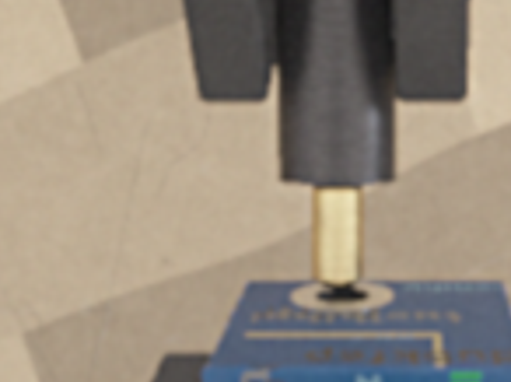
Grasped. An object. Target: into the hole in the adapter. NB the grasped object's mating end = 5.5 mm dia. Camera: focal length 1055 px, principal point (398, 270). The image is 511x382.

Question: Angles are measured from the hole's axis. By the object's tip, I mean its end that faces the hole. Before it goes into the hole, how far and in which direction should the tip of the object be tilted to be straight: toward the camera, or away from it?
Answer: 6° away from the camera
